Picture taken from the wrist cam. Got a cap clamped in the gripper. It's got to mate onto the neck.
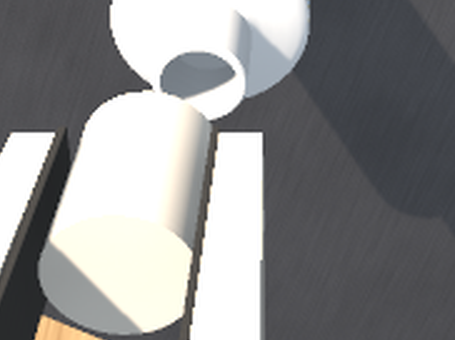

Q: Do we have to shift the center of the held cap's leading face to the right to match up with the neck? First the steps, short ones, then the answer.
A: Leading end at [151, 145], neck at [199, 83]
Gap along the axis ≈ 14.3 mm
Pushed straight on, it lands at [166, 81]
Its miss has a component of 32.5 px to the left
Scale that way ≈ 5.55 px/mm
Offset = 32.5 / 5.55 = 5.9 mm
Final answer: yes
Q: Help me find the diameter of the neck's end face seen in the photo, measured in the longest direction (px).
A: 96 px
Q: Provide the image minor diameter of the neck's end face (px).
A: 77 px
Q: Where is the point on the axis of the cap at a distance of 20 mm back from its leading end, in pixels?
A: [123, 259]
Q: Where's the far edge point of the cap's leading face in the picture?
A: [140, 195]
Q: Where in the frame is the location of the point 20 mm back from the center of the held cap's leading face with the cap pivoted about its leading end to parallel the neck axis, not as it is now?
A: [123, 259]
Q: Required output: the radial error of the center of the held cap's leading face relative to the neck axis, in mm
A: 5.9 mm
